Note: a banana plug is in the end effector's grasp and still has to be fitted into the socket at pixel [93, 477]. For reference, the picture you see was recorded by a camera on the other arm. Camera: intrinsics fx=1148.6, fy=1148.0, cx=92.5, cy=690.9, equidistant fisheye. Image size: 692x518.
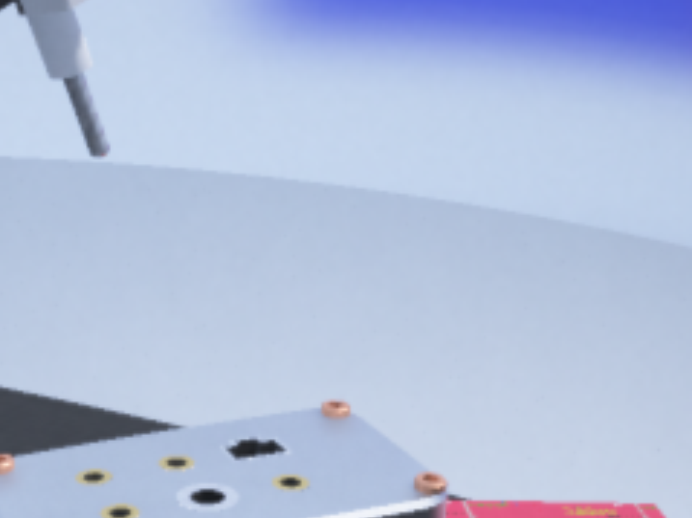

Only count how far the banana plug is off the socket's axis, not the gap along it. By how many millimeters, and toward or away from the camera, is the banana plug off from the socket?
5.9 mm away from the camera.
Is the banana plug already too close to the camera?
No
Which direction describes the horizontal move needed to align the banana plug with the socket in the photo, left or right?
Left
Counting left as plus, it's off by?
-5.1 mm
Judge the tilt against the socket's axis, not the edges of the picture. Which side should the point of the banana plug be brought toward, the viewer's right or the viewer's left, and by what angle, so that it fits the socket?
The viewer's left, 14.7°
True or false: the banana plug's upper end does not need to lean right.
false
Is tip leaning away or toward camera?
away
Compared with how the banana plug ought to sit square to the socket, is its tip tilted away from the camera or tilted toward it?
Away from the camera
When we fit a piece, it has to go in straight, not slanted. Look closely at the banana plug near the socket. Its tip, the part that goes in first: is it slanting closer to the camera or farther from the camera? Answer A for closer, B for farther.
B
